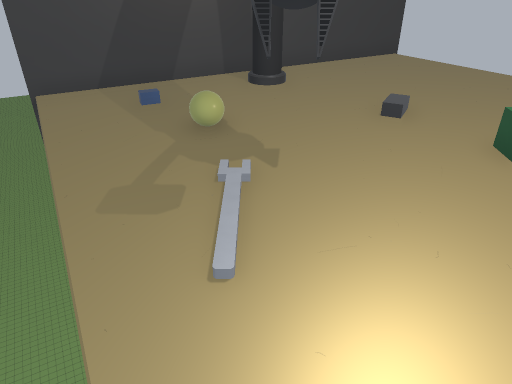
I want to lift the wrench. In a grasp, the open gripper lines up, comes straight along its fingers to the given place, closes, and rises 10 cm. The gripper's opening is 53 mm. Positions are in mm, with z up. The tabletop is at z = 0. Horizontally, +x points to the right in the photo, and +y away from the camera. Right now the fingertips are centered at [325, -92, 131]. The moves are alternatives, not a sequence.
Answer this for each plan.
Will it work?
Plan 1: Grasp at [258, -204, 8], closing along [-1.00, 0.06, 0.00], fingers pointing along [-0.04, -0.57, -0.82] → Yes.
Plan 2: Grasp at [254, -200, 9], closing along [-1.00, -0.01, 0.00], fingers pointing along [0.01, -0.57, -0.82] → Yes.
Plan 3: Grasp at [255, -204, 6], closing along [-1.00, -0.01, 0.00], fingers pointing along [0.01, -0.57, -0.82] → Yes.
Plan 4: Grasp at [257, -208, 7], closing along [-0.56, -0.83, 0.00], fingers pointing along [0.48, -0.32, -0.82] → No.
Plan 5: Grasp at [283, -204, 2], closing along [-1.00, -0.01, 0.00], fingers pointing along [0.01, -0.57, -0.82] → No.
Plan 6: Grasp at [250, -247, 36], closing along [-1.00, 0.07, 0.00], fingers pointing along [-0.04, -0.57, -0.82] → No.
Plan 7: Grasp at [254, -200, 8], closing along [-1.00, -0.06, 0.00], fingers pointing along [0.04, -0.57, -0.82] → Yes.
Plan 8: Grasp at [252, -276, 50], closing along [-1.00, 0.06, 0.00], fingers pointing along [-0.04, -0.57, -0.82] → No.
